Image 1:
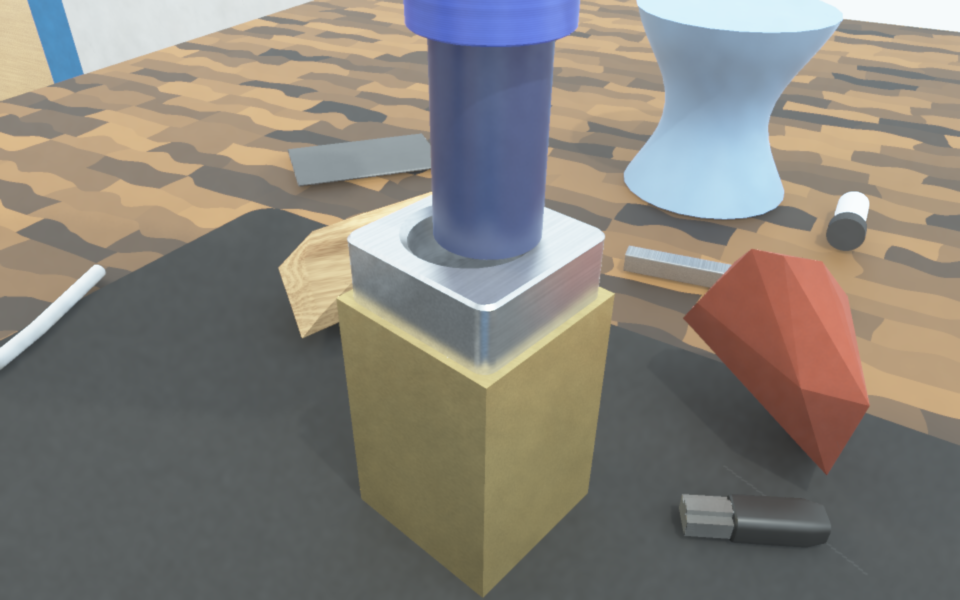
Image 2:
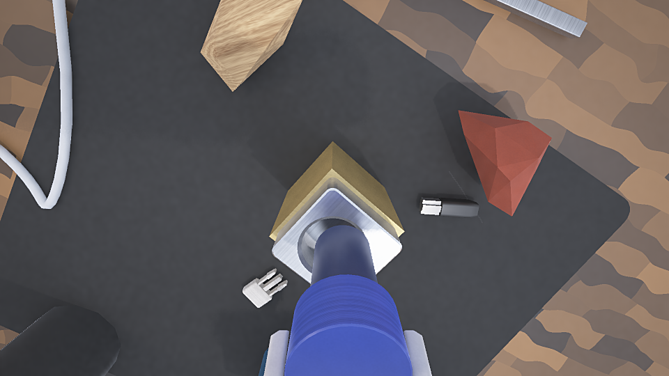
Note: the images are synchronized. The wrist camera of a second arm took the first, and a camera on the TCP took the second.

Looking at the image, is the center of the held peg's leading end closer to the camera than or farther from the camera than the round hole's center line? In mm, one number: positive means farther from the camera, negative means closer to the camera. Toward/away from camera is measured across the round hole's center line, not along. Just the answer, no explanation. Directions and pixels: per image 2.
1

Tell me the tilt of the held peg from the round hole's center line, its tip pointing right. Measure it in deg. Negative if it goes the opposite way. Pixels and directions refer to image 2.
0

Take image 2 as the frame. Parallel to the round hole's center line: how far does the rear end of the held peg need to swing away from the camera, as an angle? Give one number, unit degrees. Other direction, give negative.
0
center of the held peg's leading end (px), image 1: (487, 231)
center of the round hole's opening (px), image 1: (468, 231)
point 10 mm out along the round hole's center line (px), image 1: (468, 198)
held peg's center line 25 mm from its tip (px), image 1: (489, 142)
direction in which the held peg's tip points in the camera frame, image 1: [-0.01, 0.82, 0.57]
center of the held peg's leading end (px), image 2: (342, 250)
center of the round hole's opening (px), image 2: (332, 248)
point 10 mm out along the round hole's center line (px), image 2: (332, 258)
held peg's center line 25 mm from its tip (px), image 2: (343, 277)
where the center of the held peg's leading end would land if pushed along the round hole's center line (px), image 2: (342, 250)
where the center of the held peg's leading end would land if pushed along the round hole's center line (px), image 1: (487, 233)
